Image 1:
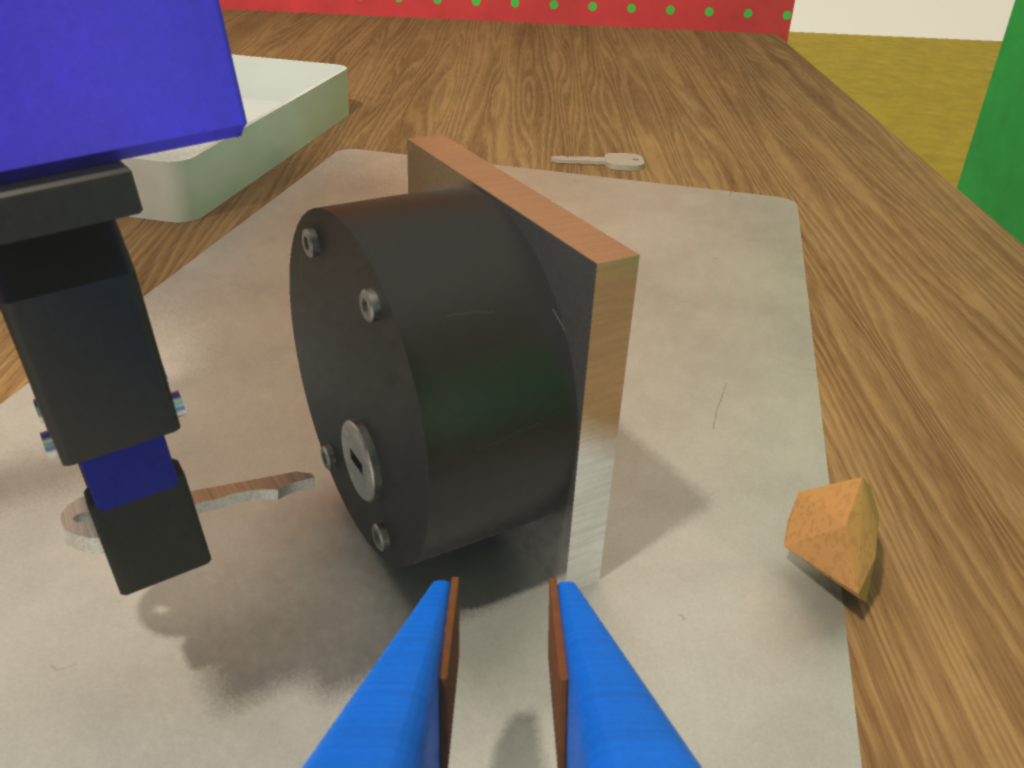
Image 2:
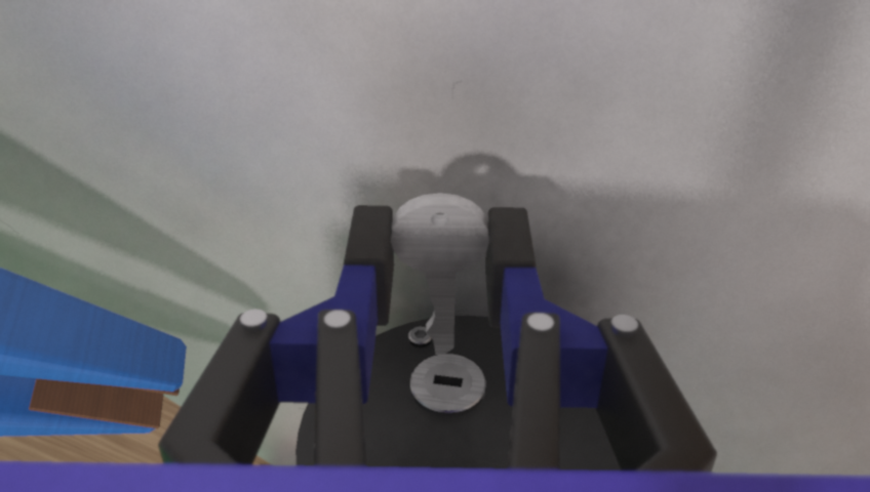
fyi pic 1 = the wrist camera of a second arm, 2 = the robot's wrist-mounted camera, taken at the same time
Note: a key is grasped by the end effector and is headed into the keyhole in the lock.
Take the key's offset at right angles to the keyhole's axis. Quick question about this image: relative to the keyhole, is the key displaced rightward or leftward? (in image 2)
It's displaced leftward.
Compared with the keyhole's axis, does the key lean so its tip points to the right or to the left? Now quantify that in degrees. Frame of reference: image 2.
0°
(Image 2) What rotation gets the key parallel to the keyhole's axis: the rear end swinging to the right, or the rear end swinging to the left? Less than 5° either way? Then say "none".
none
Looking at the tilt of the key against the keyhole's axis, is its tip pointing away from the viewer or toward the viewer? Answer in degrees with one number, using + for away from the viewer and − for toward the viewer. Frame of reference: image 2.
6
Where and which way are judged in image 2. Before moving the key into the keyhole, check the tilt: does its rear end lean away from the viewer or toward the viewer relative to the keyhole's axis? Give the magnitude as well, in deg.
Toward, 6°
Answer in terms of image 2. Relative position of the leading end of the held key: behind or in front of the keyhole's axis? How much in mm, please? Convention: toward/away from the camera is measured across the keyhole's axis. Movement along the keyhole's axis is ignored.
0 mm
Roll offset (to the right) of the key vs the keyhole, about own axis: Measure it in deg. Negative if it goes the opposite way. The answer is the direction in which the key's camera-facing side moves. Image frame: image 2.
8
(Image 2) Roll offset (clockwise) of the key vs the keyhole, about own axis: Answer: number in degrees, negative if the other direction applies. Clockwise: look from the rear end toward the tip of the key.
-8
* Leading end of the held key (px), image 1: [313, 480]
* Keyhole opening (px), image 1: [356, 461]
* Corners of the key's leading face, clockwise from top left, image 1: [311, 473], [314, 477], [315, 487], [312, 483]
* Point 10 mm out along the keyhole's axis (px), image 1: [317, 473]
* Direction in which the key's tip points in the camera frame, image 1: [0.86, -0.13, 0.49]
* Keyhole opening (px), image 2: [448, 381]
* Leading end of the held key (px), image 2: [439, 350]
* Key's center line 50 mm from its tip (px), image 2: [440, 211]
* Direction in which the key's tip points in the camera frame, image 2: [0.00, 0.70, 0.72]
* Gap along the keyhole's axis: 12 mm
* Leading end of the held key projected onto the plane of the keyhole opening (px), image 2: [439, 380]
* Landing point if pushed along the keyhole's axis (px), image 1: [360, 466]
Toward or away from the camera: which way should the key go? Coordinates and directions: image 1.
Away from the camera
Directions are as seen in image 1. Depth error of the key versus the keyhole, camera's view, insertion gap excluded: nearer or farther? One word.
nearer
